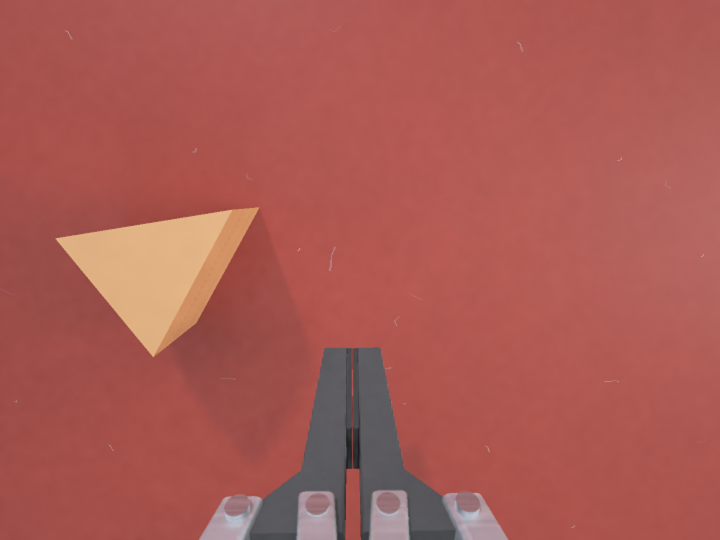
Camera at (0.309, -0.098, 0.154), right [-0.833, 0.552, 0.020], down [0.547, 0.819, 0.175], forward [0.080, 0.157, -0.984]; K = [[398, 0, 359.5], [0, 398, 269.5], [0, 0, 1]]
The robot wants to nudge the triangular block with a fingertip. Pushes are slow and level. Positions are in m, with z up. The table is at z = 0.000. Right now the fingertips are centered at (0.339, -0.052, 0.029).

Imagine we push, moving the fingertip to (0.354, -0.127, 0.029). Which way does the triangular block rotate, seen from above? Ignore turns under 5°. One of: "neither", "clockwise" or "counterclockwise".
counterclockwise

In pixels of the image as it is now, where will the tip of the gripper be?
(174, 201)

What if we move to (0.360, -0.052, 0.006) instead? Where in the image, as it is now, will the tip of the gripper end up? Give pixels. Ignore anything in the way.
(306, 370)

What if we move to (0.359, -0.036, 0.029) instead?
(330, 433)
